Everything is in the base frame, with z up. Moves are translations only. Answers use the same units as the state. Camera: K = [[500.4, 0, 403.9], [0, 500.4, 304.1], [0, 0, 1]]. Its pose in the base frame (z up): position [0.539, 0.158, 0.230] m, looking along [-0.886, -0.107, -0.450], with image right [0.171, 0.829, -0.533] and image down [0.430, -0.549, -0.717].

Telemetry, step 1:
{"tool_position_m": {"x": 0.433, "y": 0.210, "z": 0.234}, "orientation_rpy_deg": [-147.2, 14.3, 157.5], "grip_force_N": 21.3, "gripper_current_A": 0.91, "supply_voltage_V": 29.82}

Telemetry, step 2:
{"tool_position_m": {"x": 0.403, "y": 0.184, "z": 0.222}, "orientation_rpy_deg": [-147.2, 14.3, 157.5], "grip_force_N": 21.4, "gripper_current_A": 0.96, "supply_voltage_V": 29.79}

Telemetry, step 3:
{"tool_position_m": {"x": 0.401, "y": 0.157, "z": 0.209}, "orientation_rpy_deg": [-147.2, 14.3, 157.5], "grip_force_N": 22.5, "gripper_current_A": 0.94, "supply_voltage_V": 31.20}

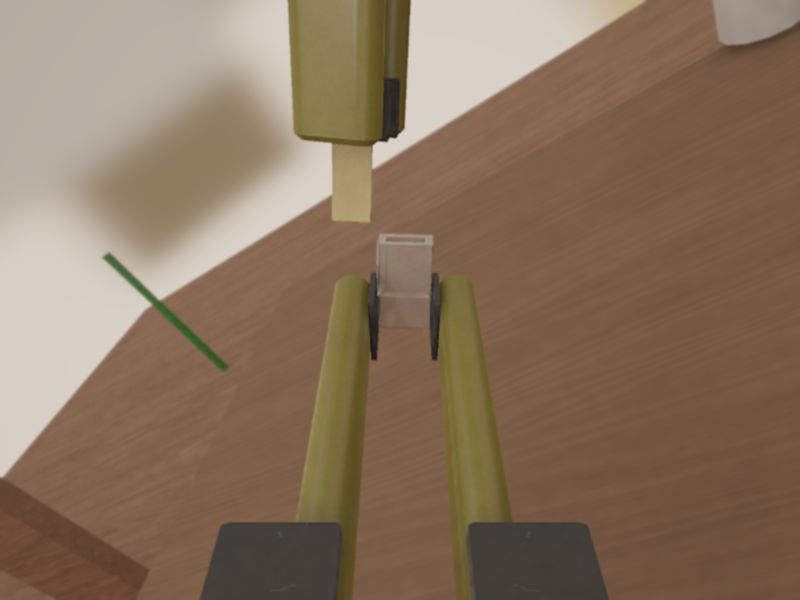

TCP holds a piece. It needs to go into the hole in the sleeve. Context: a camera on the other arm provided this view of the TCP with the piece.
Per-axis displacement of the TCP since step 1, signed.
{"x": -0.032, "y": -0.053, "z": -0.025}
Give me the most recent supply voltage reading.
31.20 V
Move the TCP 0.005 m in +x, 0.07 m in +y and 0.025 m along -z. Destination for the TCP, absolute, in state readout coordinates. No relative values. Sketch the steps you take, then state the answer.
Now at {"x": 0.401, "y": 0.157, "z": 0.209}
Move by {"x": 0.005, "y": 0.070, "z": -0.025}
x: 0.401 + 0.005 = 0.406
y: 0.157 + 0.070 = 0.227
z: 0.209 - 0.025 = 0.184
Answer: {"x": 0.406, "y": 0.227, "z": 0.184}
